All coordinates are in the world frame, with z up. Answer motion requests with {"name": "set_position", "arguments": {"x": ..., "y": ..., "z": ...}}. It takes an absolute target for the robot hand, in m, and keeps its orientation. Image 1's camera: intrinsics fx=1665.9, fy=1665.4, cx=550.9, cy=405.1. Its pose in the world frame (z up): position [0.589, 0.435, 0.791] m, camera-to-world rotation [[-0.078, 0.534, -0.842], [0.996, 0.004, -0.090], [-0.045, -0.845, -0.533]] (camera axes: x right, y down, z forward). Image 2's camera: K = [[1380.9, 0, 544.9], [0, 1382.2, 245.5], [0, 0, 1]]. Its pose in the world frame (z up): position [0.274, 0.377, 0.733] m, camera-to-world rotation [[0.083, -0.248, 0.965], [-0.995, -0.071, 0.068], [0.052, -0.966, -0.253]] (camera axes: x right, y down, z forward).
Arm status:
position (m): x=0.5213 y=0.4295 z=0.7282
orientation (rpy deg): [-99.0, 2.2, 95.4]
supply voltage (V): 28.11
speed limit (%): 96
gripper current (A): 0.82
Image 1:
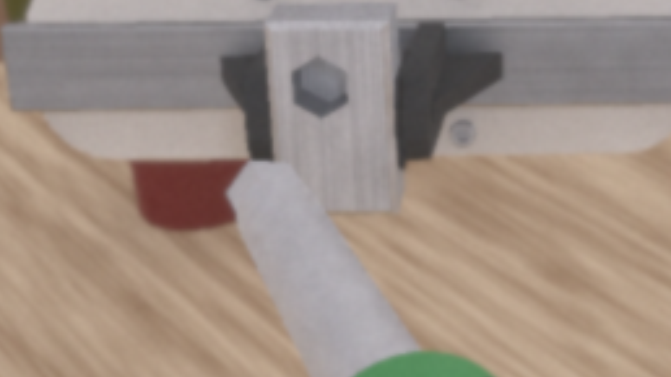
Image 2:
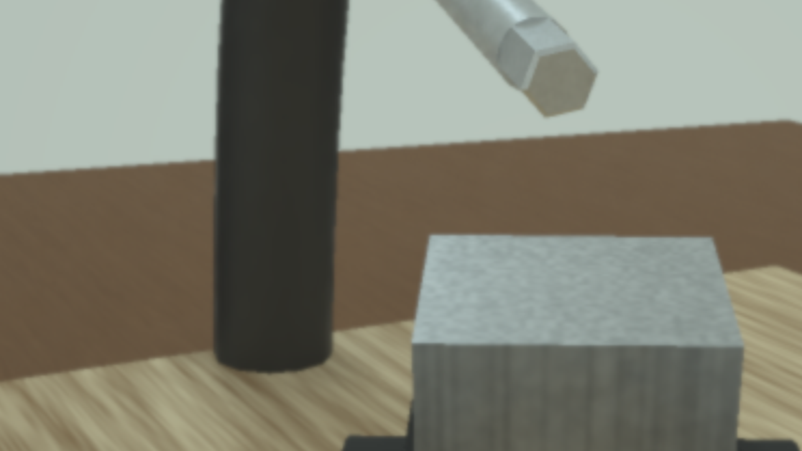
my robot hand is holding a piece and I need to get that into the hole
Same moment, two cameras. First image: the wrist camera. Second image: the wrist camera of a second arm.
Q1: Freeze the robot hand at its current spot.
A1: {"name": "set_position", "arguments": {"x": 0.5213, "y": 0.4295, "z": 0.7282}}
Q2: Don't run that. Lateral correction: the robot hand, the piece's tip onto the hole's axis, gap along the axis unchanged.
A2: {"name": "set_position", "arguments": {"x": 0.5215, "y": 0.4287, "z": 0.7272}}
